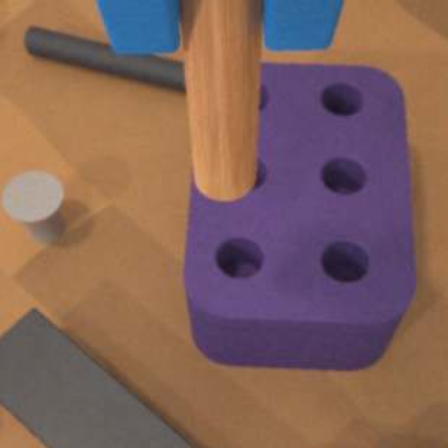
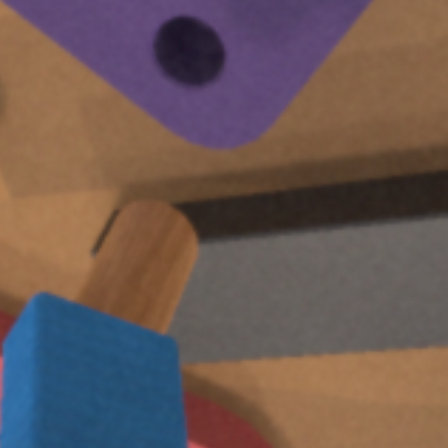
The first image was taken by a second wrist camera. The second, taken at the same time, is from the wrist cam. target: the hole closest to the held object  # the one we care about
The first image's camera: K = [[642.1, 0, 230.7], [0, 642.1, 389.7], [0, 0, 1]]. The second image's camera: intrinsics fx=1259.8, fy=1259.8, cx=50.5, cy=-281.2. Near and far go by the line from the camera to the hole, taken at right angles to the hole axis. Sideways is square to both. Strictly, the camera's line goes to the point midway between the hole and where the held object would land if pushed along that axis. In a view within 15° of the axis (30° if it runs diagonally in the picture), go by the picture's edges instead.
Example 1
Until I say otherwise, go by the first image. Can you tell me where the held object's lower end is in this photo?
[225, 175]
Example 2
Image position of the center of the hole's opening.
[240, 256]
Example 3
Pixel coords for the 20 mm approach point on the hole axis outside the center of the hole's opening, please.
[240, 205]
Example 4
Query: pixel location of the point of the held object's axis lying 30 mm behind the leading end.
[221, 34]
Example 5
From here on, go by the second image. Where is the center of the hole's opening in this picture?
[188, 52]
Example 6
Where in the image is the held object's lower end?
[155, 239]
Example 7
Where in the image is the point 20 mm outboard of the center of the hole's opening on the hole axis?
[154, 111]
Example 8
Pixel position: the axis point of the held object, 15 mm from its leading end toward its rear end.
[122, 310]
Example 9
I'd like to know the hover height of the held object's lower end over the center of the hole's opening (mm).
40 mm
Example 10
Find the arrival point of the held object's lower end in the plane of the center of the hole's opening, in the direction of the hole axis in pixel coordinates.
[223, 96]
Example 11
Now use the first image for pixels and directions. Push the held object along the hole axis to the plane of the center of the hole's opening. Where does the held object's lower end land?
[227, 286]
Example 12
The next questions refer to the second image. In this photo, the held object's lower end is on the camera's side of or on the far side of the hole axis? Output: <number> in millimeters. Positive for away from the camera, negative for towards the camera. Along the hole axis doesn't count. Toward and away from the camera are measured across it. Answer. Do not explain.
4
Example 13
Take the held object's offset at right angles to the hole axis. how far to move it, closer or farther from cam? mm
closer, 4 mm
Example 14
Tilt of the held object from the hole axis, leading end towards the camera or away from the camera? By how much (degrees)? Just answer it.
0 degrees
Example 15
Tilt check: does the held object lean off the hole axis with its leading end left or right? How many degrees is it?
0 degrees
